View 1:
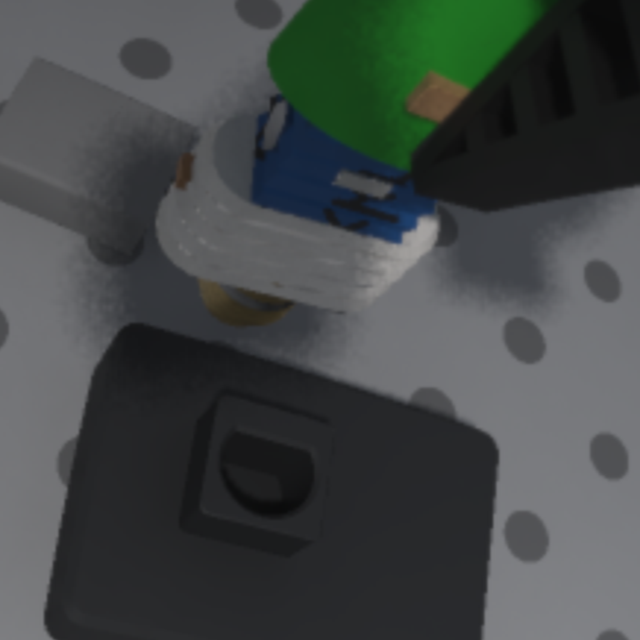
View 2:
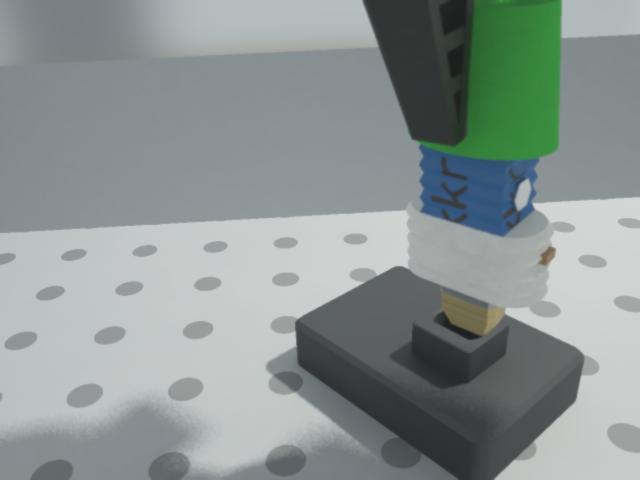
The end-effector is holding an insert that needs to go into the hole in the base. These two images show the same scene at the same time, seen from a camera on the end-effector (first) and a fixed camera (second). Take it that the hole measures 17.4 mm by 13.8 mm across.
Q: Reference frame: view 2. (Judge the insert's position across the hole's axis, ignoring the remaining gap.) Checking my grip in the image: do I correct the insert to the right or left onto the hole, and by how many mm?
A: Left, 3.3 mm
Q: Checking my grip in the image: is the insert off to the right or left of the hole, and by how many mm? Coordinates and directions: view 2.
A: Right, 3.3 mm
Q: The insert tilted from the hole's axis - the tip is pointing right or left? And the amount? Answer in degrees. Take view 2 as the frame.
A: right, 2 degrees
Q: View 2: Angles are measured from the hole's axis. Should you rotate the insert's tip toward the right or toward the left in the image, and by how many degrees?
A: Toward the left, 2°
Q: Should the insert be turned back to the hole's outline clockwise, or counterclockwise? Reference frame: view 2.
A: clockwise
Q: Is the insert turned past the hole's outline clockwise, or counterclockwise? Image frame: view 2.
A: counterclockwise
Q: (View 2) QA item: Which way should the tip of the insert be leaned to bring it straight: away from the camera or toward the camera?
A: The tip should be leaned 3° toward the camera.
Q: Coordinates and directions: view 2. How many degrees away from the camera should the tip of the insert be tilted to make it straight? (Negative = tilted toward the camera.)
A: -3°
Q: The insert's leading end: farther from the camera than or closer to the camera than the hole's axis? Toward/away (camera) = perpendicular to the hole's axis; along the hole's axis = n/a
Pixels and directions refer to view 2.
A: closer
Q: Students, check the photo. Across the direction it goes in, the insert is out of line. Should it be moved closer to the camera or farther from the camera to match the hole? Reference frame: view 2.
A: Farther
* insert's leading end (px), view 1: (234, 297)
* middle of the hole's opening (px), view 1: (270, 466)
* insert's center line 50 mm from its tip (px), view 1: (386, 112)
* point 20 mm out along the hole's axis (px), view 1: (318, 427)
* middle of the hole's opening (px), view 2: (460, 321)
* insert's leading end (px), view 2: (472, 323)
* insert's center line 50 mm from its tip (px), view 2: (478, 149)
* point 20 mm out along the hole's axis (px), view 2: (465, 267)
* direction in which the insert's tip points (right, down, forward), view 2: [0.09, 0.86, 0.50]
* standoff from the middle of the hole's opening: 17.7 mm
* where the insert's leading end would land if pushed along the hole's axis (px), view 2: (467, 375)
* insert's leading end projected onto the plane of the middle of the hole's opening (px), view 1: (197, 340)
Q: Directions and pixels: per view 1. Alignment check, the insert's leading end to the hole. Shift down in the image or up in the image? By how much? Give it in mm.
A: down, 21.1 mm
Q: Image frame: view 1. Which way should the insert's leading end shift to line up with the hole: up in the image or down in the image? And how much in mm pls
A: down, 21.1 mm
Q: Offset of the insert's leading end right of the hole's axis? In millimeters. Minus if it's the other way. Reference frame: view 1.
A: -14.9
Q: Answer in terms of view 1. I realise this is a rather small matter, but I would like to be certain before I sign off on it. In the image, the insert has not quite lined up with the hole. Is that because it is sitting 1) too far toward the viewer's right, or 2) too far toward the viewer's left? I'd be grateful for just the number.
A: 2
